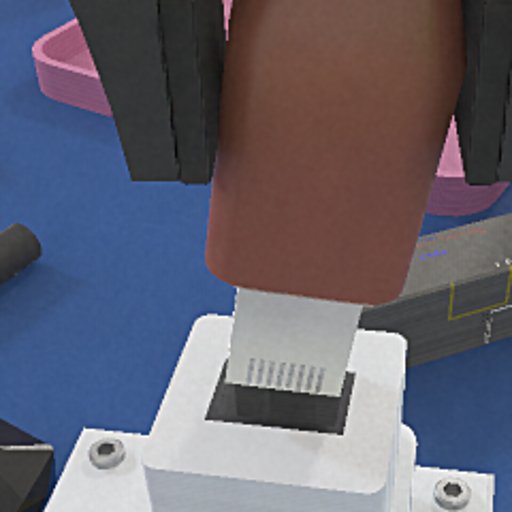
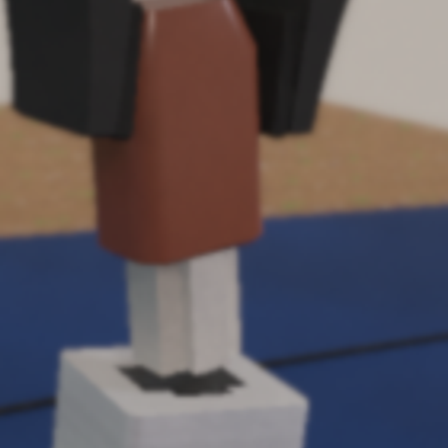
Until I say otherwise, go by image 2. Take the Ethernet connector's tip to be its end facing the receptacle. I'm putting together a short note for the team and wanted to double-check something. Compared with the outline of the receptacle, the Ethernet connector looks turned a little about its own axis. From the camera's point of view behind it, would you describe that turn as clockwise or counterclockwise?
Counterclockwise
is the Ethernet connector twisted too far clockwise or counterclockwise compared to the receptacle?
counterclockwise
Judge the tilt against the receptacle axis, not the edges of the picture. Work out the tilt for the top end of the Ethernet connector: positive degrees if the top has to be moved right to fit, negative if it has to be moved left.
+9°
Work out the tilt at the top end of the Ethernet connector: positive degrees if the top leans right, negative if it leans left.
-9°
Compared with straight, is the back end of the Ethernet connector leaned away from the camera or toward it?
Toward the camera
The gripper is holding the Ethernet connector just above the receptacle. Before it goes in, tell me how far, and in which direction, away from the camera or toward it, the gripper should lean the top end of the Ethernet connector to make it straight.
5 degrees, away from the camera
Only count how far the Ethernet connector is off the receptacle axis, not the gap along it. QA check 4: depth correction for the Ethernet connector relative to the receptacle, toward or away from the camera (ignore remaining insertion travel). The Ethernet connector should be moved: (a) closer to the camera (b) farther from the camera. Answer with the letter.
b
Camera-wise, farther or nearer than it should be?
Nearer
